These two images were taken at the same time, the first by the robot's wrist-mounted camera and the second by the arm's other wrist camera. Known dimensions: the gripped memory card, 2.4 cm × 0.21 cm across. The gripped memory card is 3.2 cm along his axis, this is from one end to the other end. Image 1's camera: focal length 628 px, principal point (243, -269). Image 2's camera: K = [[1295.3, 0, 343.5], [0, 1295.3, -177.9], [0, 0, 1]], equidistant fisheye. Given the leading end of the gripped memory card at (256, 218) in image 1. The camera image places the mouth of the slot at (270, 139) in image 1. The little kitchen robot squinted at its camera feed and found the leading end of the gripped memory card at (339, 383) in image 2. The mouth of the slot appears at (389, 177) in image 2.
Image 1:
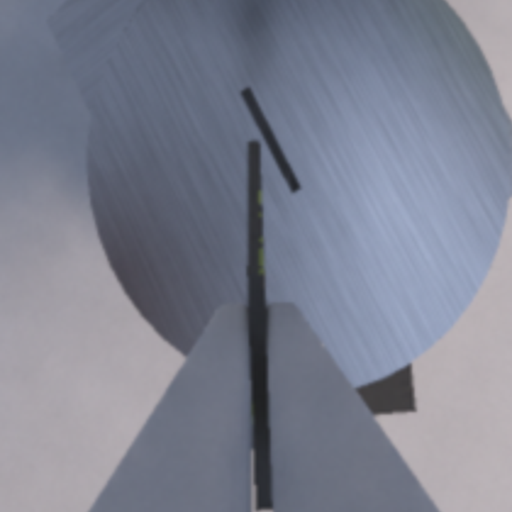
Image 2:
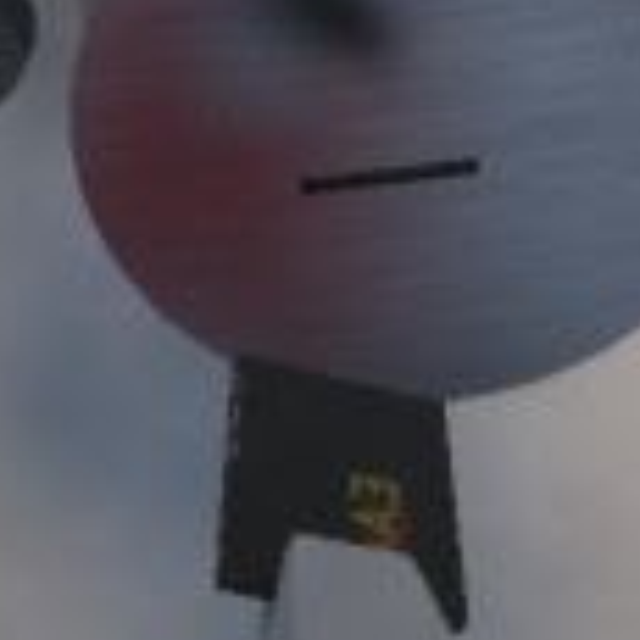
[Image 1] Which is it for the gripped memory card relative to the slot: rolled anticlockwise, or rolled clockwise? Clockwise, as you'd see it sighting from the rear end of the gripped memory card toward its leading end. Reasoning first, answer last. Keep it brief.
Across its leading end, its midline runs from (250, 218) to (263, 218)
Matched to the slot, that would run from (251, 221) to (262, 215)
So it's rolled about 27° clockwise
So: clockwise

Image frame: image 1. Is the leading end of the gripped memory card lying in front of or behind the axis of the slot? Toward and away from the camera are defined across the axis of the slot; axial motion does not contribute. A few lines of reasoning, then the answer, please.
Image 1: leading end at (256, 218), slot at (270, 139)
Image 2: leading end at (339, 383), slot at (389, 177)
Let g be the gap along the axis, d the offset away from image 1's camera, and s the offset to the right in image 1
s ≈ -3.3 mm
In image 1 it looks 10.8 mm out along the axis: 0.42 g + 0.91 d + 0.02 s = 10.8
In image 2 it looks -7.2 mm across the axis (right is positive): 0.92 d + 0.4 s = -7.2
Solving: g = 39.7 mm, d = -6.4 mm
So: in front

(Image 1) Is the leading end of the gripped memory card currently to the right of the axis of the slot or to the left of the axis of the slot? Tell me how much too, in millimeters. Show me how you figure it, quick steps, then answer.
Leading end at (256, 218), slot at (270, 139)
Gap along the axis ≈ 40.0 mm
Pushed straight in, it lands at (254, 109)
Its miss has a component of 14.3 px to the left
Scale that way ≈ 4.39 px/mm
Offset = 14.3 / 4.39 = 3.3 mm
So: left, 3.3 mm

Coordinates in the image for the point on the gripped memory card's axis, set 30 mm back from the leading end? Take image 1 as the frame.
(259, 376)

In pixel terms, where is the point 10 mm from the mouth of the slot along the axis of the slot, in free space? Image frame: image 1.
(272, 163)

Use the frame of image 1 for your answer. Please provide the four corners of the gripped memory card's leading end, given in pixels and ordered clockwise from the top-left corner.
(247, 140), (260, 139), (266, 299), (253, 299)

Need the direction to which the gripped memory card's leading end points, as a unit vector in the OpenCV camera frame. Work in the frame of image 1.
[0.01, 0.14, 0.99]

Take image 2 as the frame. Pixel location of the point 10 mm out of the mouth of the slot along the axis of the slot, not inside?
(392, 219)

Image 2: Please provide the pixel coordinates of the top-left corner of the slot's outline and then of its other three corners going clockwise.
(298, 179), (477, 157), (479, 173), (301, 195)

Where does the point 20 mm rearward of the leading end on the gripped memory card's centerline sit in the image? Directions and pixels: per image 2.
(341, 516)

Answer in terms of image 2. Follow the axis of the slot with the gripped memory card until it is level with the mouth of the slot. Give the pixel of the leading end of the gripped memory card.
(336, 183)
